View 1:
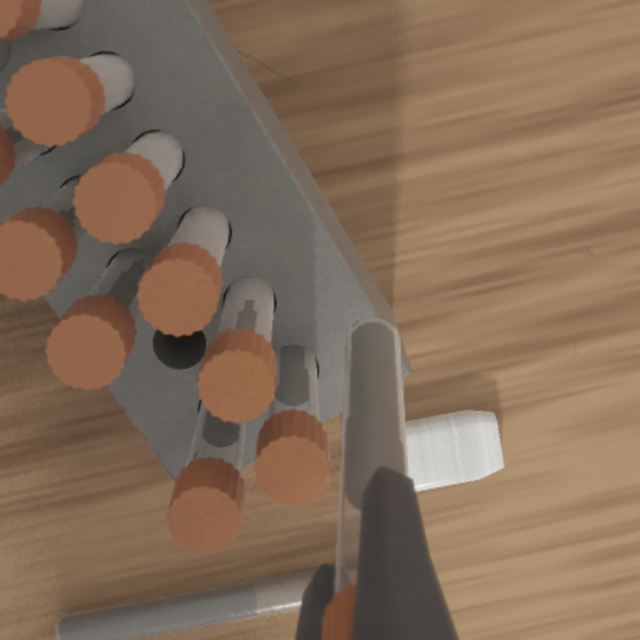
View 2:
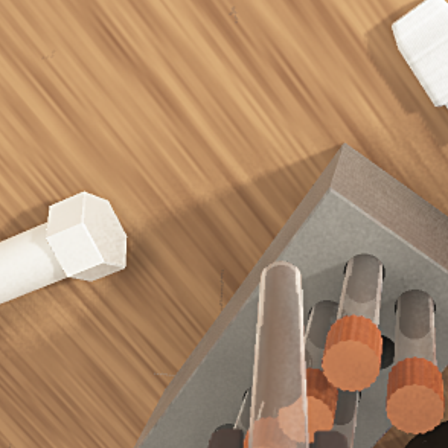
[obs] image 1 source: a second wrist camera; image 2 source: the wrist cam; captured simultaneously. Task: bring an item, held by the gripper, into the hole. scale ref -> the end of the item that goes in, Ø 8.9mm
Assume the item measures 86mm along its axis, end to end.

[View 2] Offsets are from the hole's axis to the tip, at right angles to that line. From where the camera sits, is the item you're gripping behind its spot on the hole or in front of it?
In front

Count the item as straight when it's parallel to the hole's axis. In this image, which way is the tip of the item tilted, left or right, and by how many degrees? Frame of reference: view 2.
Left, 7.8 degrees

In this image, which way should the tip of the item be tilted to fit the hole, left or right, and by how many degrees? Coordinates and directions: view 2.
Right, 7.8 degrees

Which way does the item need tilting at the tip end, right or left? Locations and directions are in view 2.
Right

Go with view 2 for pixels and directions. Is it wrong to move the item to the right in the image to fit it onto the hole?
No
